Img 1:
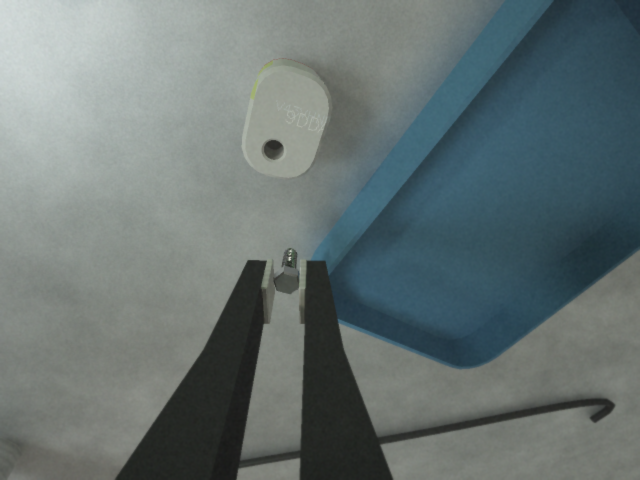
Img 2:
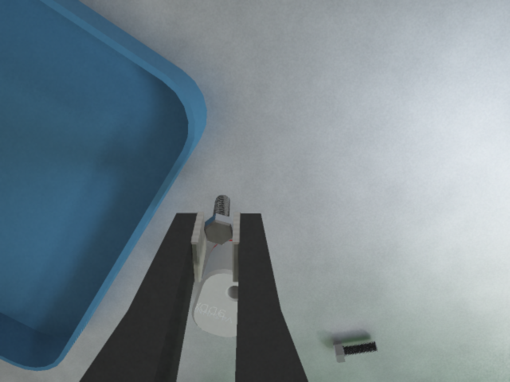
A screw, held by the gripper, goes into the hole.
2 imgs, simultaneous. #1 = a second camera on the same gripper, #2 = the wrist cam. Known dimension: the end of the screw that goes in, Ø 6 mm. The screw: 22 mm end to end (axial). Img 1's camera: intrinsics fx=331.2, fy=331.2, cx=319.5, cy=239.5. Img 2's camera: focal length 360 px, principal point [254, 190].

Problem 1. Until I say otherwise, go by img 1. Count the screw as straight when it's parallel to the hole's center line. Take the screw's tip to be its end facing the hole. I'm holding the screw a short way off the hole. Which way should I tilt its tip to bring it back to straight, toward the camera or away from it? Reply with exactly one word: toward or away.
toward
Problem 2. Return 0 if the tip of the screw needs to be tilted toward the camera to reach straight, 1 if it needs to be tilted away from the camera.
0
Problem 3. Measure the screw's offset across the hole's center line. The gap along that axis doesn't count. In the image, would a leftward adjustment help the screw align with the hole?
Yes
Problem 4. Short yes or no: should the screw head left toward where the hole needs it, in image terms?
Yes
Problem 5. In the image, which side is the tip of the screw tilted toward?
Right
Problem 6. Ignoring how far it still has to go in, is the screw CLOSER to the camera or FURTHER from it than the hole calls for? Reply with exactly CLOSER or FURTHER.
FURTHER
